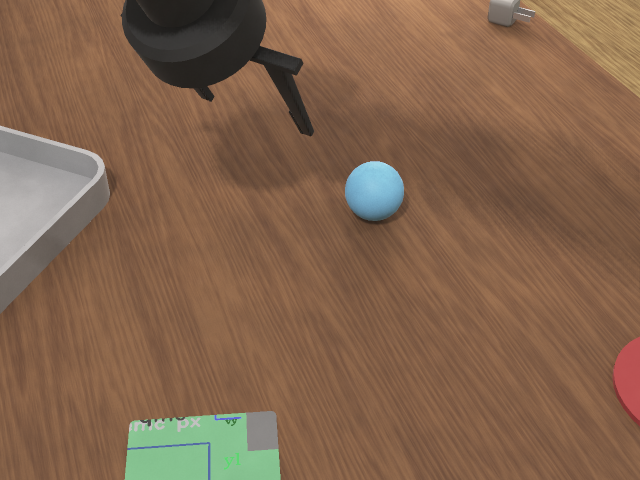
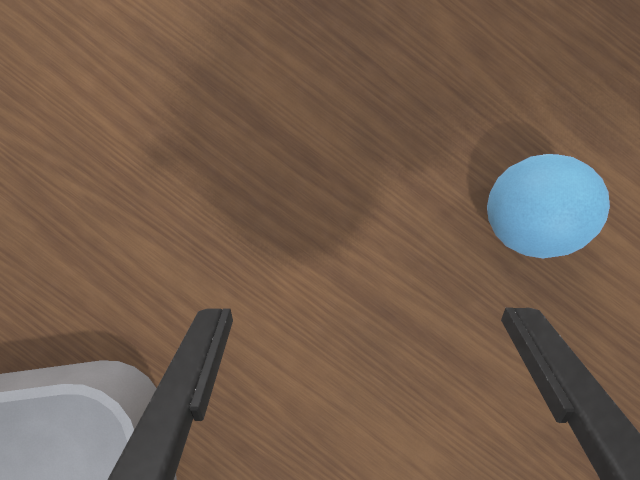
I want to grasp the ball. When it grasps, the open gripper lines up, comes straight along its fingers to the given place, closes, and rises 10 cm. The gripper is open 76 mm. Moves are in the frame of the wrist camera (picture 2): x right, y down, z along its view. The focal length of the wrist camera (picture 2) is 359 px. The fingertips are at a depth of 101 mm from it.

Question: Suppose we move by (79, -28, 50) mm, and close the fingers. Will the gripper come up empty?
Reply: No.

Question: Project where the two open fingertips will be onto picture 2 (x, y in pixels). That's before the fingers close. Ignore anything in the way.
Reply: (448, 223) and (631, 221)

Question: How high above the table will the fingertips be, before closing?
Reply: 25 mm
